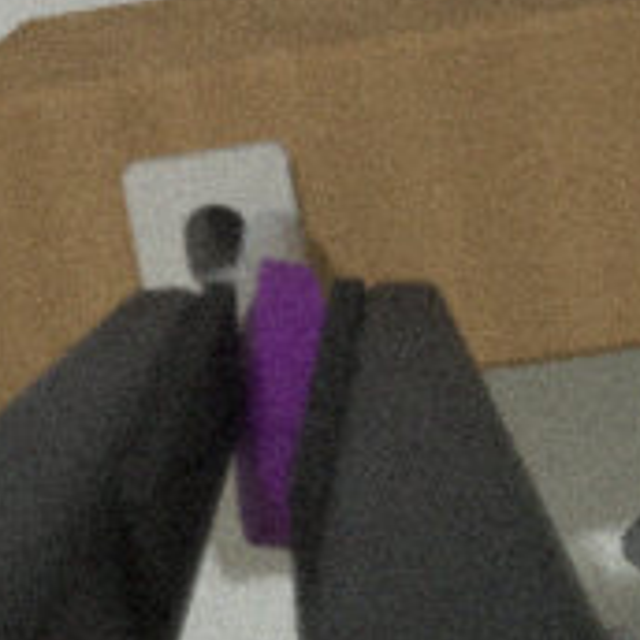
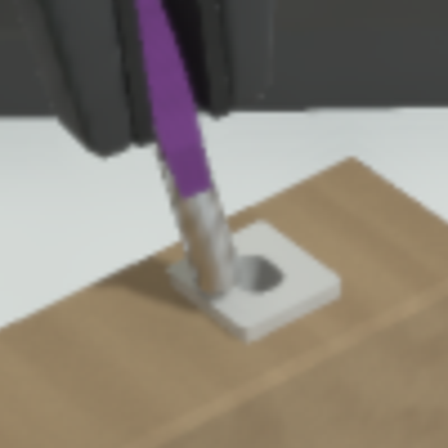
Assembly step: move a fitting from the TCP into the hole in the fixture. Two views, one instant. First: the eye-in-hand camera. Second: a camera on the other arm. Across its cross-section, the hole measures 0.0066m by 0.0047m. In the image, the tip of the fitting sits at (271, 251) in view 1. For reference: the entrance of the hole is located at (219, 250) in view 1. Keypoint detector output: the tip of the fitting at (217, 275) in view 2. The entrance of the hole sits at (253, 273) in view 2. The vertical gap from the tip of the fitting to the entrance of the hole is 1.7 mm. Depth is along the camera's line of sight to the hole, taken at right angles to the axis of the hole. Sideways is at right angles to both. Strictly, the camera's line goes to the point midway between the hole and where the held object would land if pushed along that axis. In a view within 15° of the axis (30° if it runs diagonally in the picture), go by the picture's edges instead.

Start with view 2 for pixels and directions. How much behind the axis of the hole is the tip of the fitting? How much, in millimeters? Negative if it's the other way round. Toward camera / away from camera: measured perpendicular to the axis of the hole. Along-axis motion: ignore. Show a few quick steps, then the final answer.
View 2: leading end at (217, 275), hole at (253, 273)
View 1: leading end at (271, 251), hole at (219, 250)
Let g be the gap along the axis, d the offset away from view 2's camera, and s the offset to the right in view 2
s ≈ -3.4 mm
In view 2 it looks 0.3 mm out along the axis: 0.81 g + 0.59 d = 0.3
In view 1 it looks -1.4 mm out along the axis: 0.3 g + 0.95 d + 0.05 s = -1.4
Solving: g = 1.7 mm, d = -1.8 mm
Answer: -1.8

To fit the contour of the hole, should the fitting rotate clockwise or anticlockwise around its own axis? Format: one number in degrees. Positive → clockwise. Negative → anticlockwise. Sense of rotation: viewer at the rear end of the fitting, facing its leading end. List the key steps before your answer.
Across its leading end, its midline runs from (195, 283) to (239, 267)
Matched to the hole, that would run from (199, 286) to (235, 263)
So it's rolled about 19° clockwise
Answer: -19

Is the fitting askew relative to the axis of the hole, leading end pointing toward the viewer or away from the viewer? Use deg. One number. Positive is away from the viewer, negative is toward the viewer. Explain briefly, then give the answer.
If it were straight, the fitting would be seen about 54° from end-on
It's seen about 57° from end-on
Its rear end leans 57 - 54 = 3° away from the viewer, so its leading end points toward the viewer
Answer: -3

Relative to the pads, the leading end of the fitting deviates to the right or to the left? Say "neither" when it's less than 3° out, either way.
right

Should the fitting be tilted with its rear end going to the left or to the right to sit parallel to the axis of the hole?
right

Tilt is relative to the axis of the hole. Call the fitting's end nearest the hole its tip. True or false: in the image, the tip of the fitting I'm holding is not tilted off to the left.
True

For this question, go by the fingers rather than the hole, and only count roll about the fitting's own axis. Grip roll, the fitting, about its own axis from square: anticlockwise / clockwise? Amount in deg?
12° clockwise
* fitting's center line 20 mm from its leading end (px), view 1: (278, 374)
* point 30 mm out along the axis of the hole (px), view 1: (153, 403)
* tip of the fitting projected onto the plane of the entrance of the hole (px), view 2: (219, 289)
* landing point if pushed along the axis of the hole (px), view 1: (273, 244)
